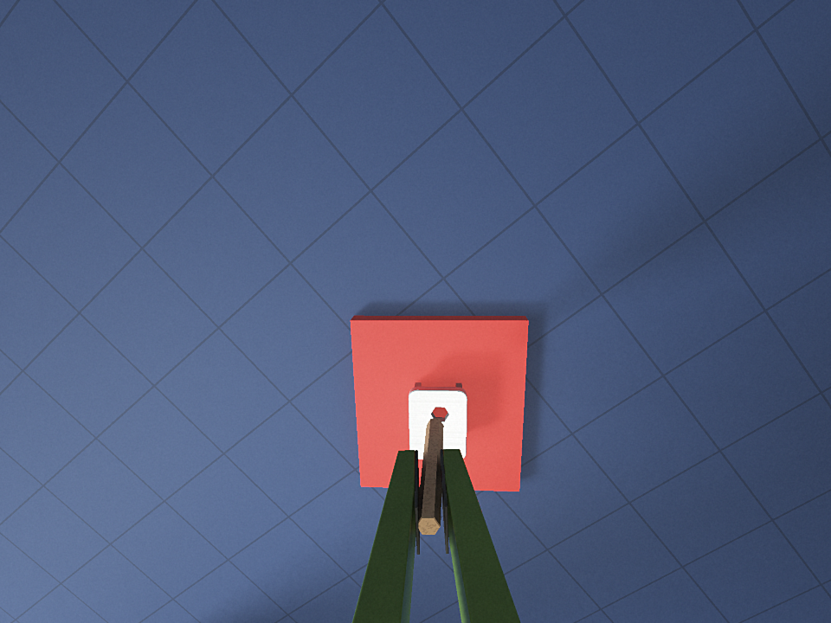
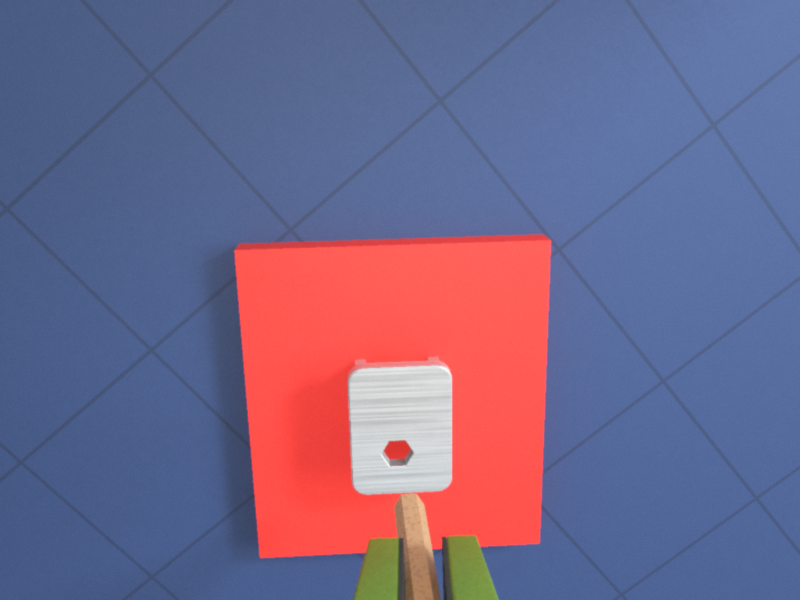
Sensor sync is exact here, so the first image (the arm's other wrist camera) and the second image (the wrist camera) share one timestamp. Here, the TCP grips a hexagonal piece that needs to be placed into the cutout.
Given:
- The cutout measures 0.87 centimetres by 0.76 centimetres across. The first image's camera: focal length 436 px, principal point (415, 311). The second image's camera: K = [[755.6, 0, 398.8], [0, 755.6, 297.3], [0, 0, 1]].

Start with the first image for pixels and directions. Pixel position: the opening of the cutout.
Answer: (440, 414)

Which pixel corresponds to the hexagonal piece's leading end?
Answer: (435, 424)

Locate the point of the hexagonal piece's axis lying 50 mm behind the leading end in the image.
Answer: (429, 506)

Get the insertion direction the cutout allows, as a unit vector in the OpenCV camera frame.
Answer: [0.07, -0.27, 0.96]

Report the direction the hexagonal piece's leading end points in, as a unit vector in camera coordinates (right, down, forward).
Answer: [0.08, -0.27, 0.96]

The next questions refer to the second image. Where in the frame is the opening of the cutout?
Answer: (397, 453)

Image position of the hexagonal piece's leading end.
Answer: (409, 504)

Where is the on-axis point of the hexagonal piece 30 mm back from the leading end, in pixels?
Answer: (419, 581)

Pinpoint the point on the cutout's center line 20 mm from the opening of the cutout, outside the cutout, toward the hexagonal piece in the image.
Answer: (402, 492)

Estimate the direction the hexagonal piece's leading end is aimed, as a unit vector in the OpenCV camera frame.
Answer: [-0.06, -0.28, 0.96]

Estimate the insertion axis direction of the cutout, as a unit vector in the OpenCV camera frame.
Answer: [-0.06, -0.28, 0.96]

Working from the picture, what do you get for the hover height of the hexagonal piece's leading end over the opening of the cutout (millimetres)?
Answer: 17.7 mm

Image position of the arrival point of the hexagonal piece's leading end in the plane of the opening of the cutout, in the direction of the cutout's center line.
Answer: (404, 469)

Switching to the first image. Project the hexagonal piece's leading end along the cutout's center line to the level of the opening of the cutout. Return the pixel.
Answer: (436, 405)

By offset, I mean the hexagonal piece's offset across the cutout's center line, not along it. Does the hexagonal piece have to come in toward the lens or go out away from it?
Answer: out

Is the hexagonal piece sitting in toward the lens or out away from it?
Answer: in

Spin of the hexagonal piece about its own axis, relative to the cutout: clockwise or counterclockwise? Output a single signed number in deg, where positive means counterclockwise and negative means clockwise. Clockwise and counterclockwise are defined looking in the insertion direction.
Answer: 1

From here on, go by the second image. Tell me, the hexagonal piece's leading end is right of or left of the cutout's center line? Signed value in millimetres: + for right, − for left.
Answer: 1.3

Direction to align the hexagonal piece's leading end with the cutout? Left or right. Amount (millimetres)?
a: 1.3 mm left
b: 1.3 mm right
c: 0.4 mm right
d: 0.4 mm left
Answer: a
